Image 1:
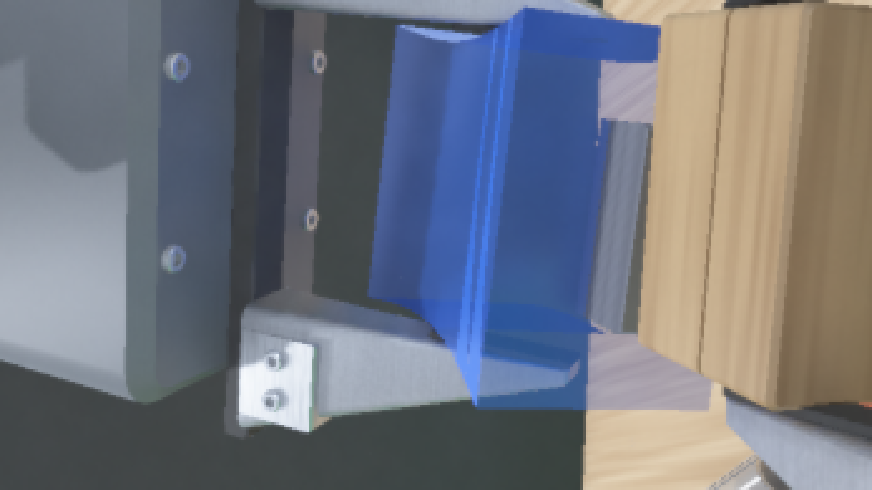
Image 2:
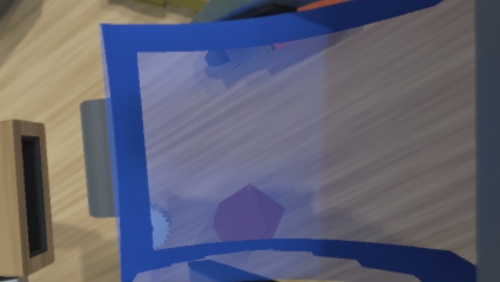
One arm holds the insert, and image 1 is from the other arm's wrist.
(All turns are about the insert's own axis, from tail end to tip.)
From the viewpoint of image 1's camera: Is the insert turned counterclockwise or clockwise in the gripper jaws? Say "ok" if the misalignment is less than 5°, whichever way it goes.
ok
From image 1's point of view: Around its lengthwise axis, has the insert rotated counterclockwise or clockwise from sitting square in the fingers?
Clockwise
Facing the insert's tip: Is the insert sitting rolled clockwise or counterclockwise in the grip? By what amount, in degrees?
Clockwise, 3°
